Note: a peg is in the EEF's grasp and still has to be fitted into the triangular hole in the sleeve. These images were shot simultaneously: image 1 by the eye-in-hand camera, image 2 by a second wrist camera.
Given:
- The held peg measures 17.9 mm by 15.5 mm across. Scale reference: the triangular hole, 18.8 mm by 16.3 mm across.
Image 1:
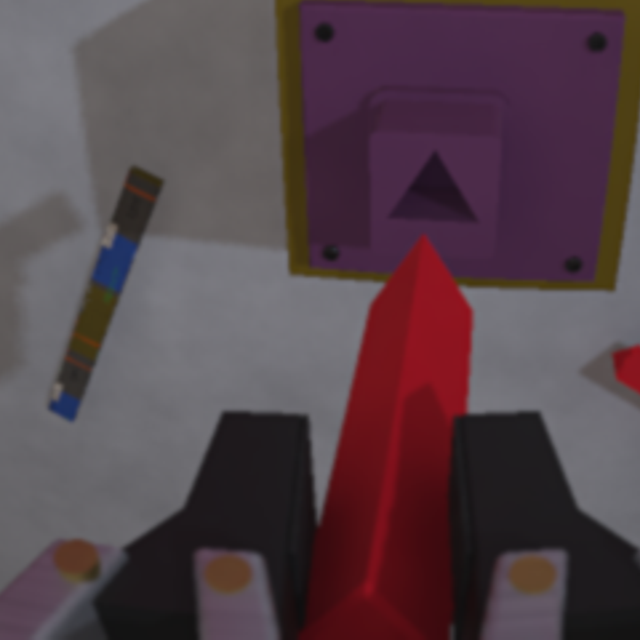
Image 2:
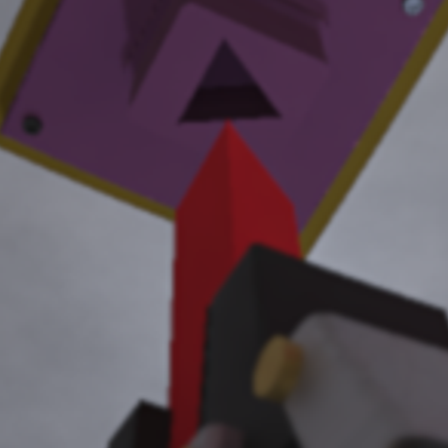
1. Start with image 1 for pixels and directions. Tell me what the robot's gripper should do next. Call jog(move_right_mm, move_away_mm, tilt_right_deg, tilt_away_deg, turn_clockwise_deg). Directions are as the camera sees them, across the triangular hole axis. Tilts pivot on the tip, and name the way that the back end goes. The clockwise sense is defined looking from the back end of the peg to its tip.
jog(0.1, 0.0, 0, 0, 0)
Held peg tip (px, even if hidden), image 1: (422, 280)
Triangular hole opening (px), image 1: (433, 197)
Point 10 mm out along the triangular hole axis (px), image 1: (430, 224)
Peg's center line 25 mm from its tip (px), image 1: (408, 377)
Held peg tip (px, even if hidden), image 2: (231, 176)
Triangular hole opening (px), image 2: (227, 93)
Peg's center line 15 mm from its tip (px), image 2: (234, 232)
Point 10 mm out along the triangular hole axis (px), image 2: (228, 120)
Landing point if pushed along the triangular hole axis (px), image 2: (228, 93)
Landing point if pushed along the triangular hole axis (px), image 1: (433, 197)
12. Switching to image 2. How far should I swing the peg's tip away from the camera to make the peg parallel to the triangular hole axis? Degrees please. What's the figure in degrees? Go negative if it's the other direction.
0
